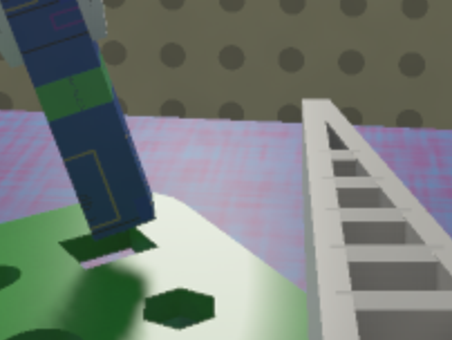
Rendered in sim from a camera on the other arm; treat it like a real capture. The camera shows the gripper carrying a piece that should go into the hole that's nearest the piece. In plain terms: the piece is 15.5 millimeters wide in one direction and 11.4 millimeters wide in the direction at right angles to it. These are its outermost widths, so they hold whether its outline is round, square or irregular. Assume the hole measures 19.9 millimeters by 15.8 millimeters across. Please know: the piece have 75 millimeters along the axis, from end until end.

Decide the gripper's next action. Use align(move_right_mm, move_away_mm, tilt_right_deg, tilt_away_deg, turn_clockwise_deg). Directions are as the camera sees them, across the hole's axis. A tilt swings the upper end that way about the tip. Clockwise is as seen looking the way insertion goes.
align(-4.0, 1.0, 17, 5, -25)
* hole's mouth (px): (108, 244)
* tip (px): (124, 218)
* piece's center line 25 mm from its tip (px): (91, 131)
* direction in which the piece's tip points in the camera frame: [0.26, 0.90, 0.35]
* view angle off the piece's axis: 60.1°
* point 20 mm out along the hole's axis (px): (106, 168)
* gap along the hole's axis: 7.2 mm
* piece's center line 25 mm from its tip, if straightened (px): (122, 121)
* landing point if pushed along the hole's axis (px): (125, 245)
